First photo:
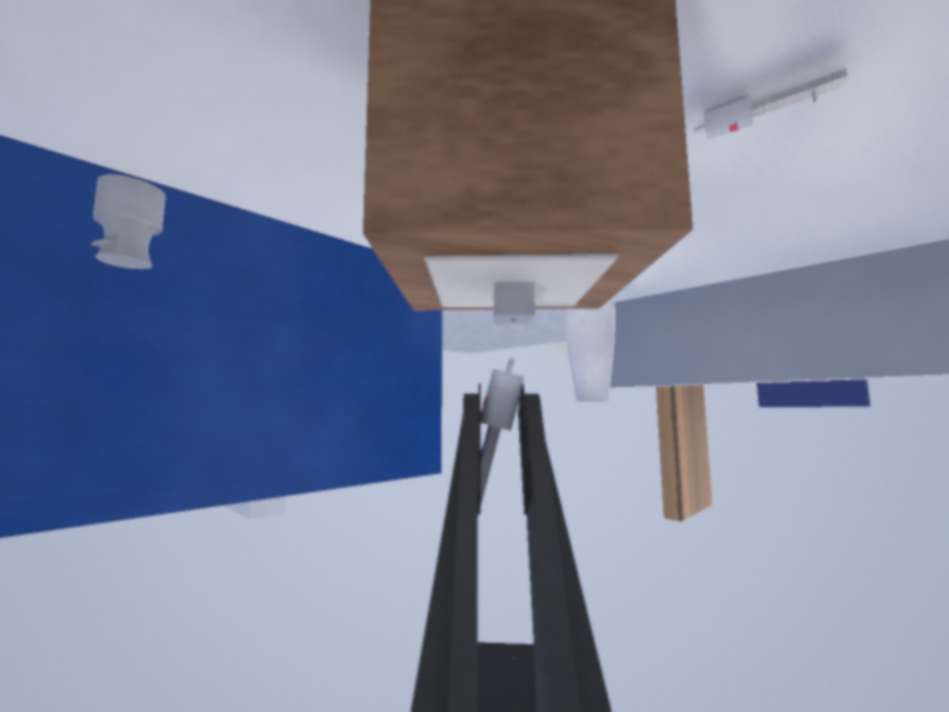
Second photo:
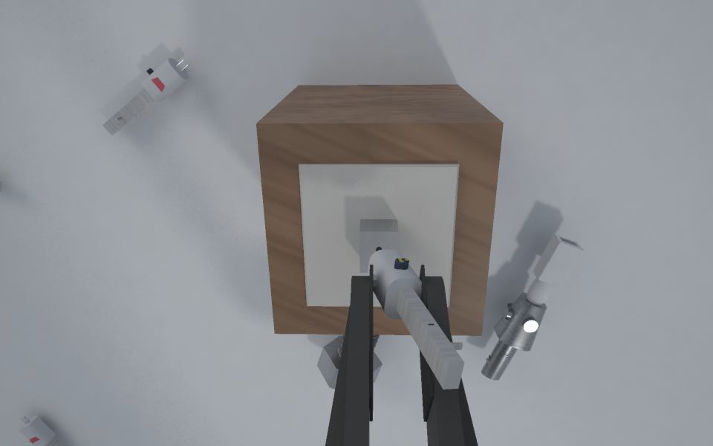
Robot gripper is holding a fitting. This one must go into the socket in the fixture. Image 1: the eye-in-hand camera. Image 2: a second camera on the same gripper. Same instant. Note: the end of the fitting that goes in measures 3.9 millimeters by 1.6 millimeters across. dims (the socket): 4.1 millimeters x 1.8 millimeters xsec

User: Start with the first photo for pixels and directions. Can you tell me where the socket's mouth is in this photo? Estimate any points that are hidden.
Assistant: [513, 319]
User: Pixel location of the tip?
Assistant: [512, 358]
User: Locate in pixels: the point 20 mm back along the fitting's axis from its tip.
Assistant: [496, 417]
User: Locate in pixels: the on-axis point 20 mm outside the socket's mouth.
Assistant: [514, 380]
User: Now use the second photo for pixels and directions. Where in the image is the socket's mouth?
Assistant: [378, 252]
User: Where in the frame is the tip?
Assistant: [380, 261]
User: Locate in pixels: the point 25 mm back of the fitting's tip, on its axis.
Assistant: [407, 303]
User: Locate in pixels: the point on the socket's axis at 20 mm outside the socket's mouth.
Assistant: [379, 282]
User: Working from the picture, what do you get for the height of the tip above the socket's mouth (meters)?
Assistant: 0.0125
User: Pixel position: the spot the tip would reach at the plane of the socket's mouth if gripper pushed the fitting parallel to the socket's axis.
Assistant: [380, 243]
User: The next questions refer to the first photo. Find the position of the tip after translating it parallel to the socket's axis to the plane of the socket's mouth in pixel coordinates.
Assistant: [511, 321]
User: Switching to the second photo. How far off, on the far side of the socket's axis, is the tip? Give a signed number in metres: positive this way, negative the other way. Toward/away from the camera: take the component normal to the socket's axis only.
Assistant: -0.0031
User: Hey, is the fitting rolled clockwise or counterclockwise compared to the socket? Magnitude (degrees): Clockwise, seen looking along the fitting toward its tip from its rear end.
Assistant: 8° clockwise
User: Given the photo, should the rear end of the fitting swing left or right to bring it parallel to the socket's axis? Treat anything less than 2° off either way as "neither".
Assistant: Left
